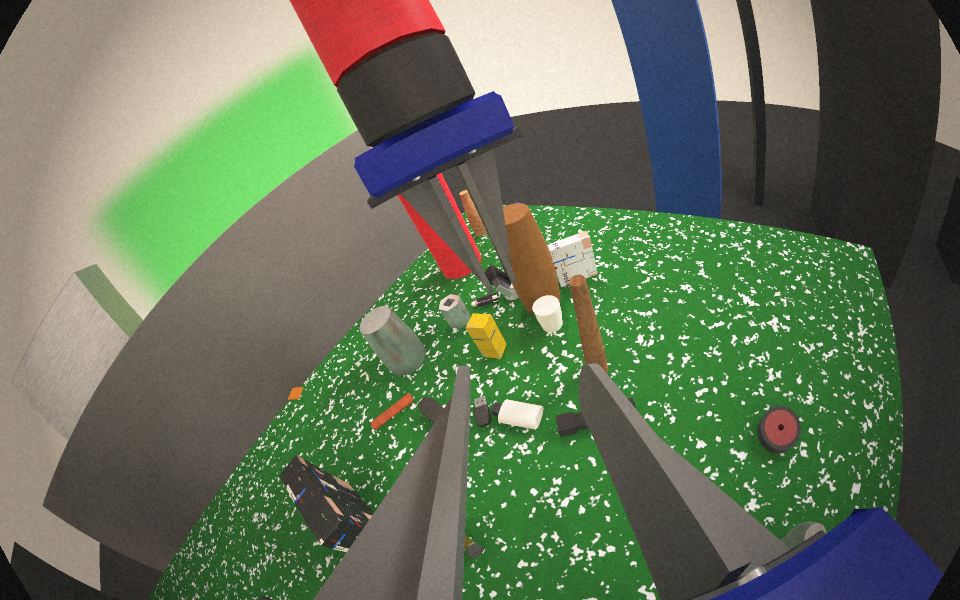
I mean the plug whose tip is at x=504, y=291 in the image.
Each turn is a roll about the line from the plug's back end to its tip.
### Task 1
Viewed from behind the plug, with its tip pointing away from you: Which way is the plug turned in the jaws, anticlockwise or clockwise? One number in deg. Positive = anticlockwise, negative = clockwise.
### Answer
-32
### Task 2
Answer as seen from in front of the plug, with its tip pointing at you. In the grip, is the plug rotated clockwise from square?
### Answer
No
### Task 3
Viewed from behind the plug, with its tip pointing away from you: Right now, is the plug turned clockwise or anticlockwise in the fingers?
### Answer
Clockwise
